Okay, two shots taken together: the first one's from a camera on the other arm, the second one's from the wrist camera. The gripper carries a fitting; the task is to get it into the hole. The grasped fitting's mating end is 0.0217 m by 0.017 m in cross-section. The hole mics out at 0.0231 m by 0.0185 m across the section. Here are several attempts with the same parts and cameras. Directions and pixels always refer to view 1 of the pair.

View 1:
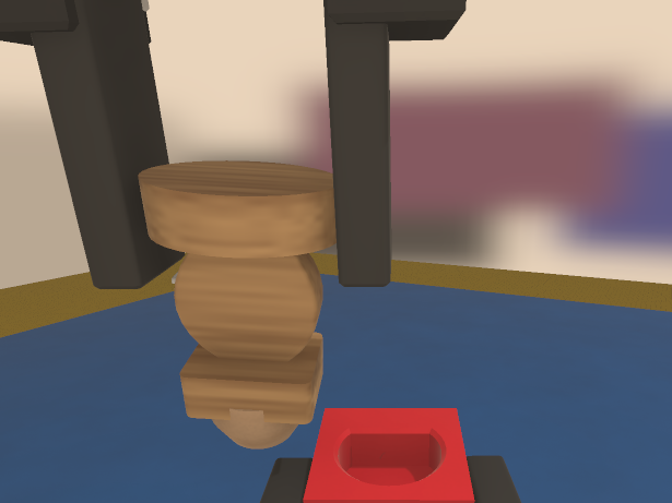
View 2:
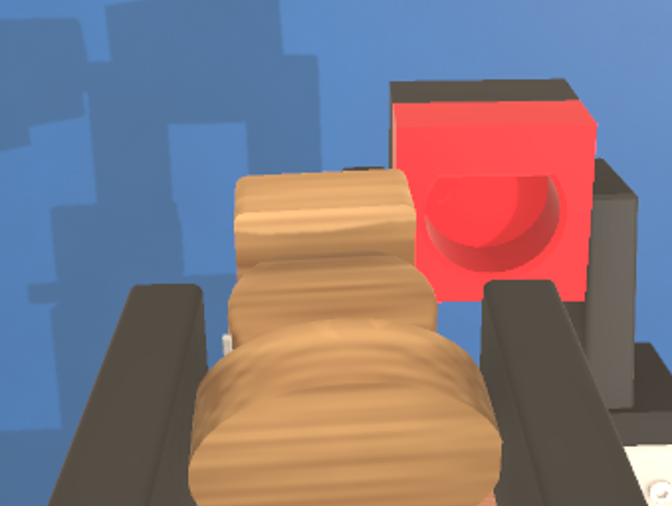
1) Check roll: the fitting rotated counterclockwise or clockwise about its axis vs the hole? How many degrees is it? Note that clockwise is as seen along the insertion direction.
0 deg
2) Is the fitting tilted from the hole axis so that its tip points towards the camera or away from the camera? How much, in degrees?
7 deg away
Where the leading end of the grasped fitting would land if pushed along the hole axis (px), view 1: (262, 433)

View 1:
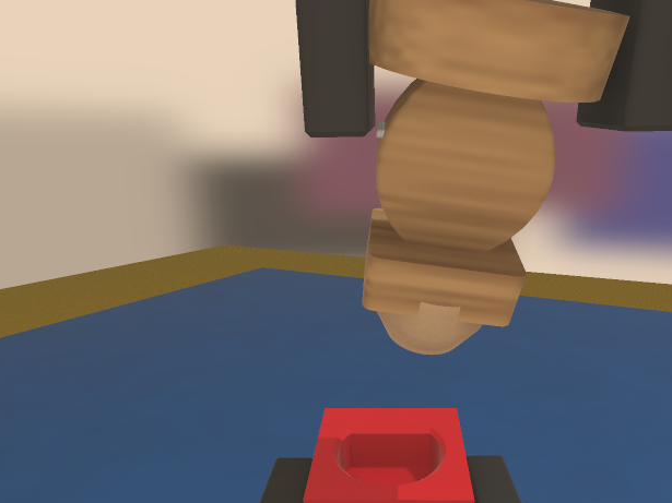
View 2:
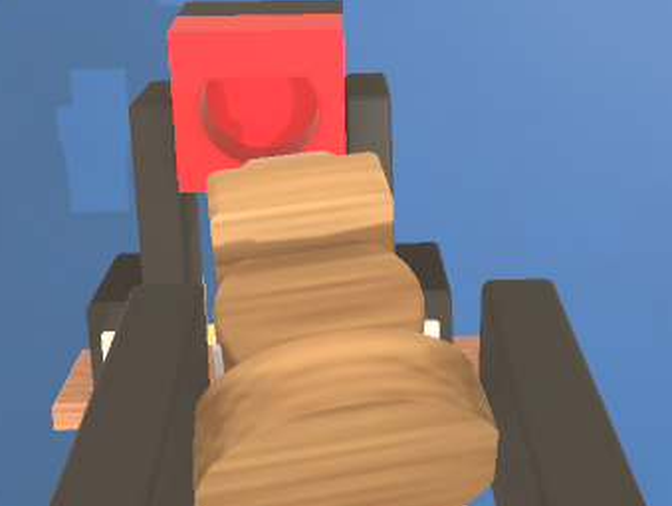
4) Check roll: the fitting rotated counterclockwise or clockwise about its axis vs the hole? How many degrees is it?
2 deg counterclockwise
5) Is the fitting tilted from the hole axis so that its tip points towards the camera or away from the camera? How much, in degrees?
12 deg away
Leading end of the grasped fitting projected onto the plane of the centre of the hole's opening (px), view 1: (421, 448)

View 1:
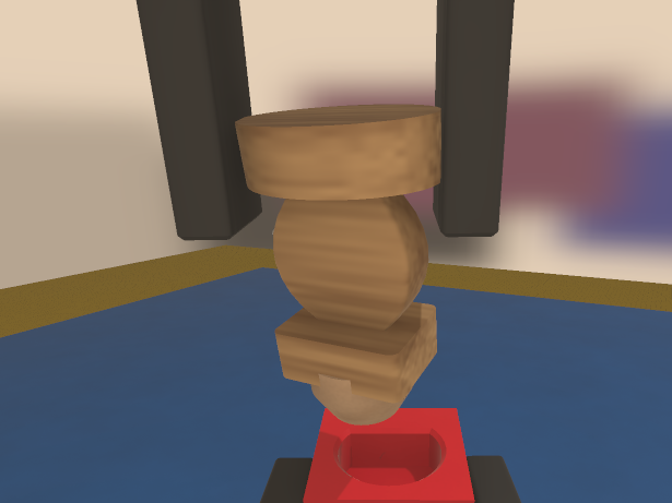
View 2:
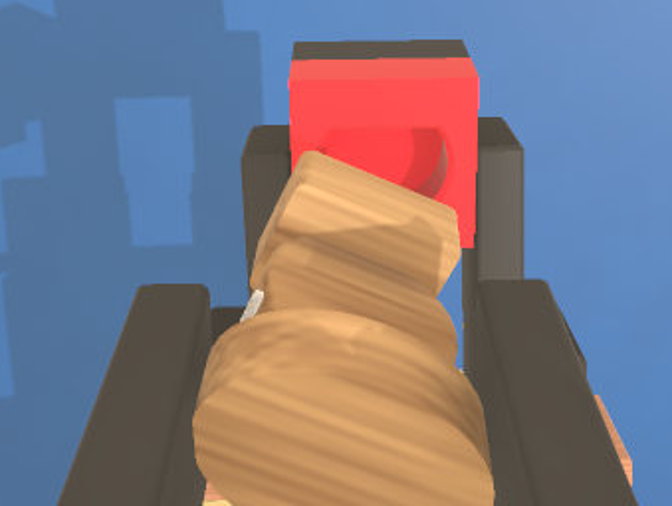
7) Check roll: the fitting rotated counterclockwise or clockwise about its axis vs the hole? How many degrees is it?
25 deg clockwise
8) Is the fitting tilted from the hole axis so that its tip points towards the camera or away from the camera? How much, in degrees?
5 deg away
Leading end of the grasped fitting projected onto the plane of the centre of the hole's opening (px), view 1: (367, 448)

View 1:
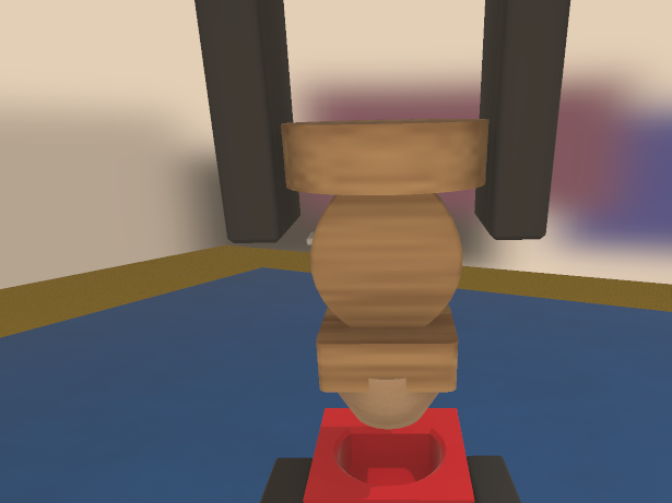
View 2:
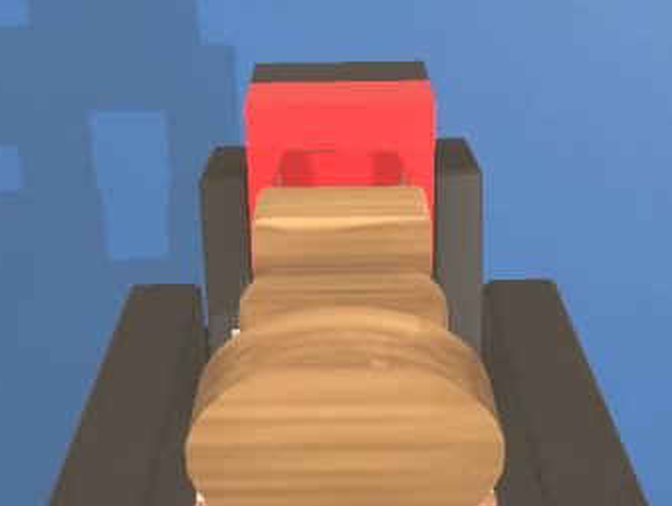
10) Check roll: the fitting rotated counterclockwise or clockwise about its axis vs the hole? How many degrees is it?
0 deg
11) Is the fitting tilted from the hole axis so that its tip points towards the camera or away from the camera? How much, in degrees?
0 deg
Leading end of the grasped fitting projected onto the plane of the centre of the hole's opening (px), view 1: (389, 447)
